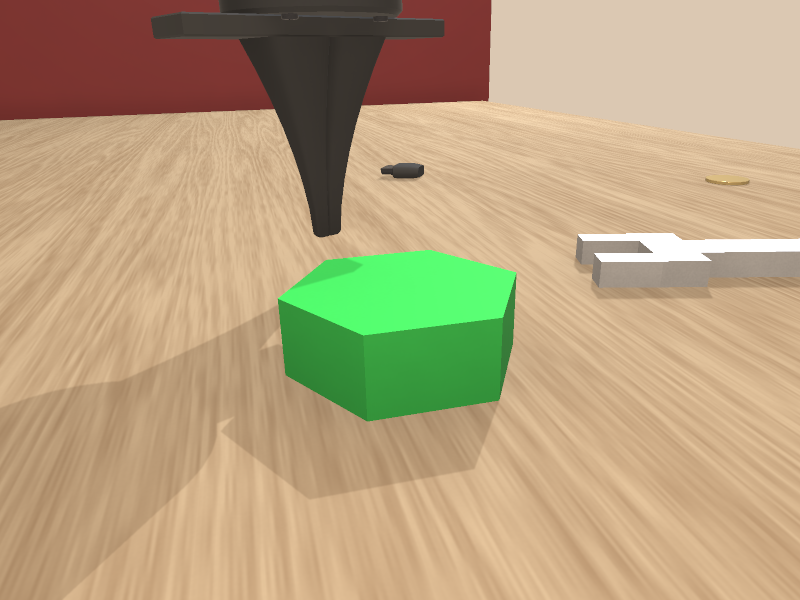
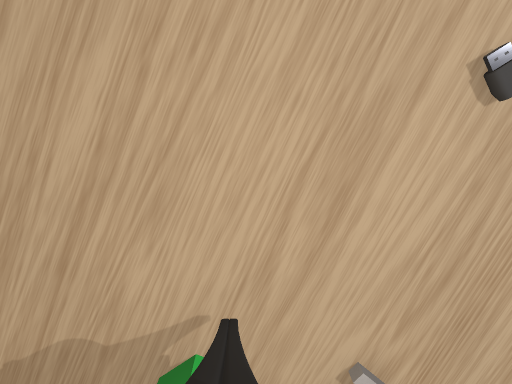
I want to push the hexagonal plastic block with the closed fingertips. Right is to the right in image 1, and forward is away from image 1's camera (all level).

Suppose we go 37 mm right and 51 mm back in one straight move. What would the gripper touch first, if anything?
The hexagonal plastic block
